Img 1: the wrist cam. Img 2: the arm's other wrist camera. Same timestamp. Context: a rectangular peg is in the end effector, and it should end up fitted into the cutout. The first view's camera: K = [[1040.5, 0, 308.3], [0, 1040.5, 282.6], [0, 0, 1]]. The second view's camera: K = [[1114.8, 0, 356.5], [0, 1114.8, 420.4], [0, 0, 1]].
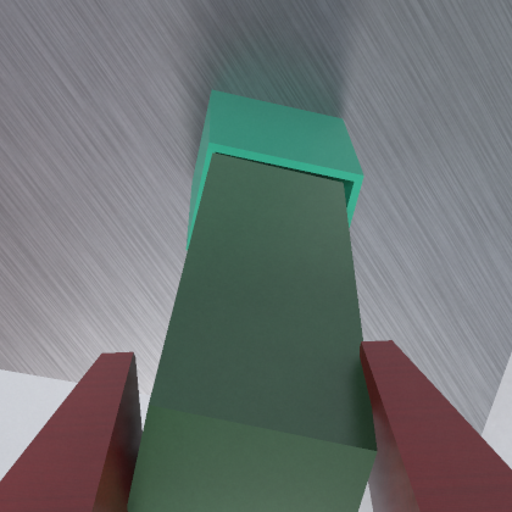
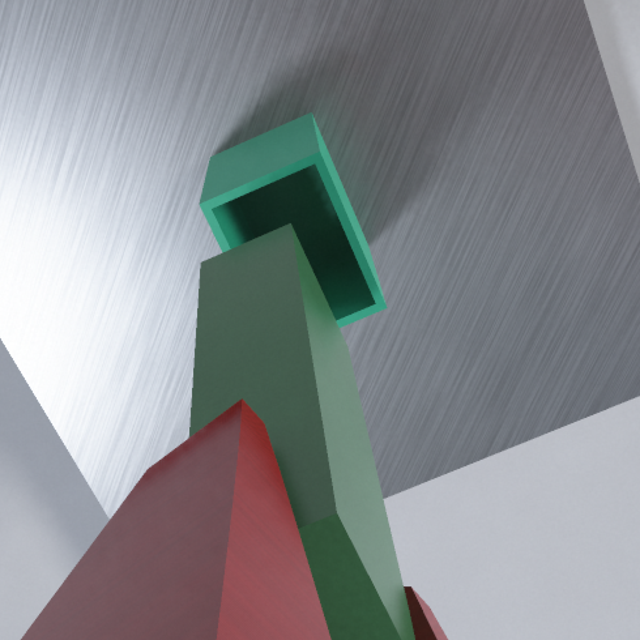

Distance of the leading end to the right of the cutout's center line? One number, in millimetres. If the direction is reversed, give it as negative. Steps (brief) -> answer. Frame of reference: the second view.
Leading end at (276, 305), cutout at (295, 257)
Gap along the axis ≈ 11.5 mm
Pushed straight in, it lands at (275, 282)
Its miss has a component of 21.1 px left
Scale that way ≈ 6.17 px/mm
Offset = 21.1 / 6.17 = 3.4 mm
Answer: -3.4
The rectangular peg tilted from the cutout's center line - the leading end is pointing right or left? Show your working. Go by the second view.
Leading end at (276, 305)
50 mm back along its center line: (292, 468)
If it were straight, that would be at (279, 447)
The difference has a component of 12.4 px right
At about 8.83 px/mm, that's 12.4 / 8.83 = 1.4 mm
Its back end leans asin(1.4 / 50) = 2° that way, so its leading end points left
Answer: left
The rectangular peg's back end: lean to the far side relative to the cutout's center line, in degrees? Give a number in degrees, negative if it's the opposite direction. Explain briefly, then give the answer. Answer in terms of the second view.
Leading end at (276, 305)
50 mm back along its center line: (292, 468)
If it were straight, that would be at (279, 447)
The difference has a component of 22.1 px to the far side
At about 7.89 px/mm, that's 22.1 / 7.89 = 2.8 mm
Its back end leans asin(2.8 / 50) = 3° that way, so its leading end points to the near side
Answer: +3
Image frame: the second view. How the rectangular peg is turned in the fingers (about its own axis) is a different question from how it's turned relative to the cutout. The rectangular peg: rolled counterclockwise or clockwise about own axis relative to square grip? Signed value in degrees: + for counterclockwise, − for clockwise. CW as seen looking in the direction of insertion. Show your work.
Across its leading end, its midline runs from (232, 324) to (320, 286)
Square in the fingers, that would run from (238, 333) to (314, 276)
So it's rolled about 14° clockwise
Answer: -14
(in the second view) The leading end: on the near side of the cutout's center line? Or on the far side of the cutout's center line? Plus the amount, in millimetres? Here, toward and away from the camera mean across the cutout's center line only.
far side, 4.1 mm
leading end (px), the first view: (268, 208)
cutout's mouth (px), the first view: (274, 213)
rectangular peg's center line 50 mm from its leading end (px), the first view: (258, 347)
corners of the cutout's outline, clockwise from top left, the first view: (215, 151), (354, 181), (329, 271), (195, 244)
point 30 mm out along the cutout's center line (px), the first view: (282, 282)
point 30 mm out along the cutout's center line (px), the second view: (300, 319)
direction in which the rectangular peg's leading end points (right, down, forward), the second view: [-0.10, -0.46, 0.88]
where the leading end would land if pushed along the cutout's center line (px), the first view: (265, 186)
